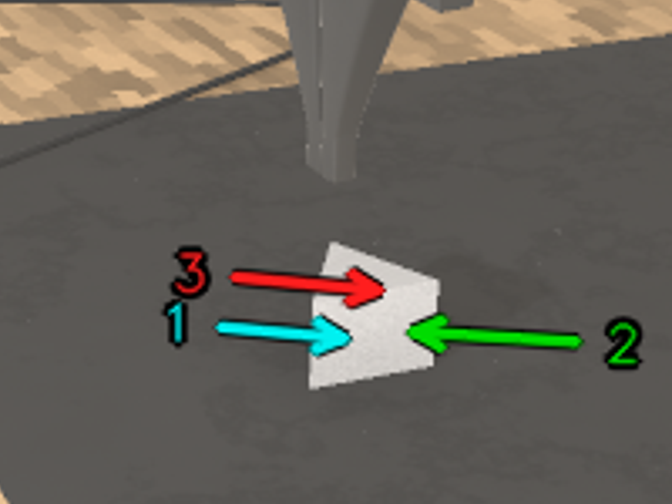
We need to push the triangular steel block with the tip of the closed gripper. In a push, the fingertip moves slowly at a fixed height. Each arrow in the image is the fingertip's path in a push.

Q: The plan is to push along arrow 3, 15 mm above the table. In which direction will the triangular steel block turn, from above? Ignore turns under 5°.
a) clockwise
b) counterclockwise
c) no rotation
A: a
